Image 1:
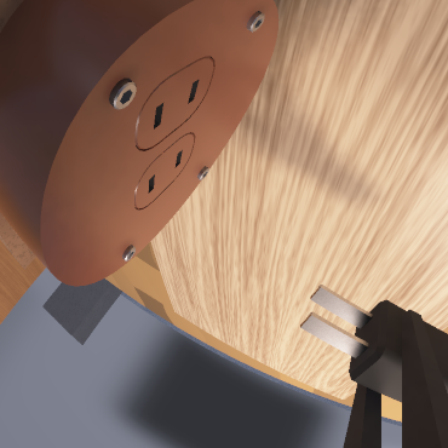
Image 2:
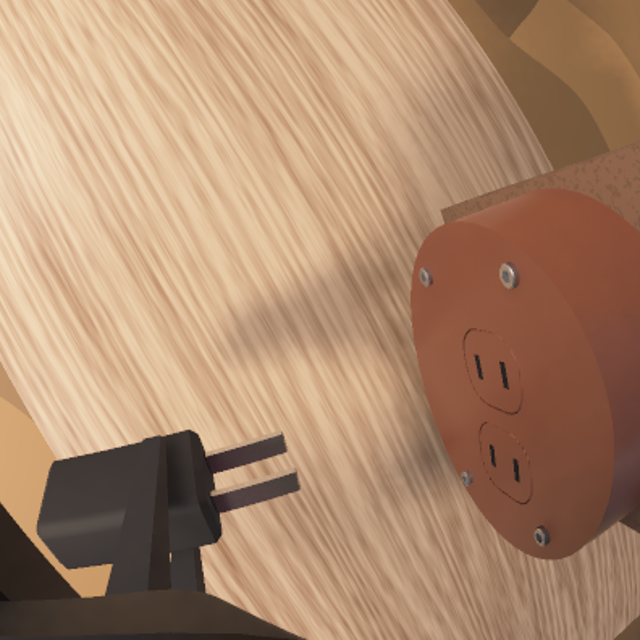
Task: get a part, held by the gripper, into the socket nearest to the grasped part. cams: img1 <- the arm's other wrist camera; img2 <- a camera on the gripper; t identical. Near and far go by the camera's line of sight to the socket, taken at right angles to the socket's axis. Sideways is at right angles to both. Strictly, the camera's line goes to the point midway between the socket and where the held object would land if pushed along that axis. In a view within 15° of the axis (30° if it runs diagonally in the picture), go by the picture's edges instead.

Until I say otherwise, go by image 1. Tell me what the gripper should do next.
Turn the part 22.7° counterclockwise, as seen from its back end. Move the part 6.8 mm up in the image and 2.2 mm farther from the camera. Then guide it straight in.
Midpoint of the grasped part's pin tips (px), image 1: (310, 304)
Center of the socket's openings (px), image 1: (165, 171)
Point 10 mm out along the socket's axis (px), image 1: (190, 191)
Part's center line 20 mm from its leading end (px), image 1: (368, 337)
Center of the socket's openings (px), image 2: (491, 371)
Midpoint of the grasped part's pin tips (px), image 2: (291, 458)
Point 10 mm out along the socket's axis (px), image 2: (459, 385)
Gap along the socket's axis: 56.5 mm
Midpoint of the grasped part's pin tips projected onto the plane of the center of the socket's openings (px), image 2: (504, 371)
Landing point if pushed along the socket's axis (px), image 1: (149, 188)
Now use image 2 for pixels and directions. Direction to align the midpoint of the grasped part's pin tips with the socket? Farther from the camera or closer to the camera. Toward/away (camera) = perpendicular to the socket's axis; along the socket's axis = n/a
Farther
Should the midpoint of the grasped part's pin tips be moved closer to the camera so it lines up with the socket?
No
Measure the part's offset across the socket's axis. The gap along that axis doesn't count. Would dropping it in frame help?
No
